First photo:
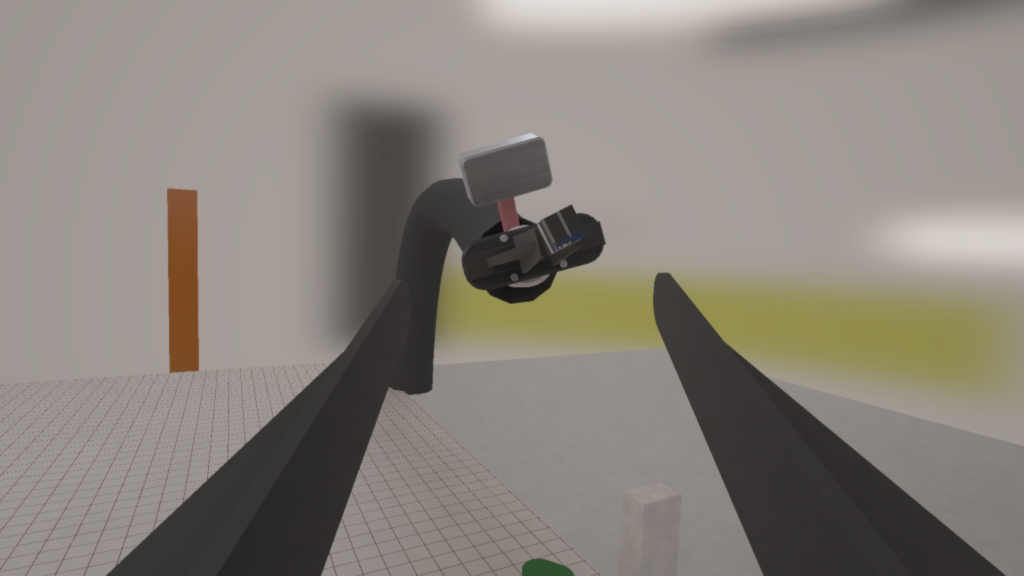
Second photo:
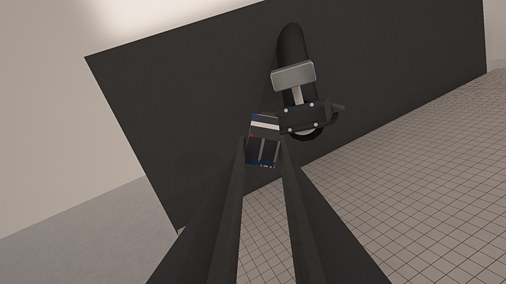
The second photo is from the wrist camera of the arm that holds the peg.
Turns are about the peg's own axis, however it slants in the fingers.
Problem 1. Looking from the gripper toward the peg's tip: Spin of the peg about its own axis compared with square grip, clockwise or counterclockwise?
Clockwise

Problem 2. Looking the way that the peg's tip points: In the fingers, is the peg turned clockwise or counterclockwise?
Clockwise

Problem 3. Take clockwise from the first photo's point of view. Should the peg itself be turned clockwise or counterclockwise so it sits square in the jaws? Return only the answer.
Clockwise

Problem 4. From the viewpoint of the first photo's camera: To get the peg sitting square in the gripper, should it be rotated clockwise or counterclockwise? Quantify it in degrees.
Clockwise, 12°
